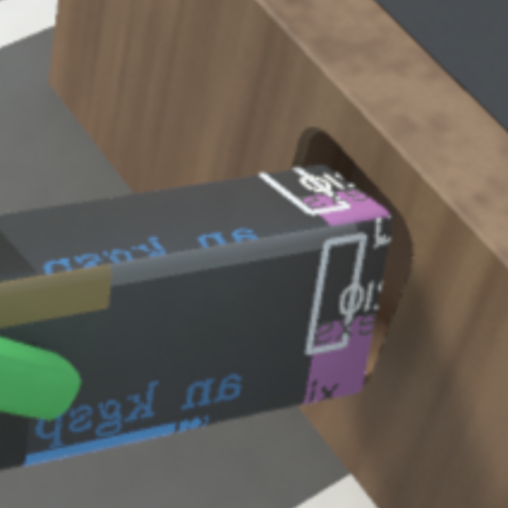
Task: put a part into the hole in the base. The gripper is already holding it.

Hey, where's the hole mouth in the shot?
(334, 259)

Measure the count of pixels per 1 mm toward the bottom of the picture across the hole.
8.8

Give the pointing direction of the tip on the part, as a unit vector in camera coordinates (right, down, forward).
[0.91, -0.12, 0.39]

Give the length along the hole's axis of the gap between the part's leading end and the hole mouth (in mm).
2.4

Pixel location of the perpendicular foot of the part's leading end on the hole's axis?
(317, 266)

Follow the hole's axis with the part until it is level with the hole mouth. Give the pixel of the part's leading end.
(356, 271)

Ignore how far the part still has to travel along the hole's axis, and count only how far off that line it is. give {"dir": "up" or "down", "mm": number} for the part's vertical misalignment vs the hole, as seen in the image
{"dir": "down", "mm": 2.2}

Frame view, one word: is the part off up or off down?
down

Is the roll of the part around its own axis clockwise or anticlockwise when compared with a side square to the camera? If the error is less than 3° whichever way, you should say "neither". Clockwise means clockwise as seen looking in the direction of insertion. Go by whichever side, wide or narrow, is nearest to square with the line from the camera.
Clockwise

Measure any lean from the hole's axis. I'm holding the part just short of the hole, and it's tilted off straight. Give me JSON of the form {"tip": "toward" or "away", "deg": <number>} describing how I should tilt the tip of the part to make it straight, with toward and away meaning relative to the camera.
{"tip": "toward", "deg": 4.2}

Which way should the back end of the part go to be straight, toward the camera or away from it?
Away from the camera, by 4.2°.

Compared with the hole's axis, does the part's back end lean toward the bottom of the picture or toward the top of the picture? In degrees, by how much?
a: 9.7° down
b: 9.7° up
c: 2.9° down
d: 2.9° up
b

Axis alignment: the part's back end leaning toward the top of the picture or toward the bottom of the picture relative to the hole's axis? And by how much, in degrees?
9.7° up

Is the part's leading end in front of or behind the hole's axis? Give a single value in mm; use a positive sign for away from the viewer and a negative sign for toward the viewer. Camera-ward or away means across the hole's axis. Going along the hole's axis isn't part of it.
-3.4

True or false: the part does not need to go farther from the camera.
False

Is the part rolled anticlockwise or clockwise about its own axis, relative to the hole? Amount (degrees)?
18.5° anticlockwise
